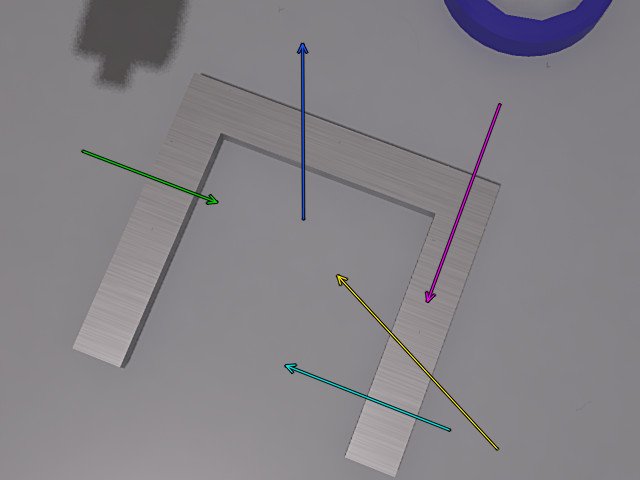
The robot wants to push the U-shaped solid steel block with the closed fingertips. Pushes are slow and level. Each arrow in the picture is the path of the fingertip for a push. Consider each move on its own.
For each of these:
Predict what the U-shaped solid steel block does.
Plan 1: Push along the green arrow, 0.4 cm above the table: It slides along with almost no turn.
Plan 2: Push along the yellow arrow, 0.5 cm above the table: It slides along with almost no turn.
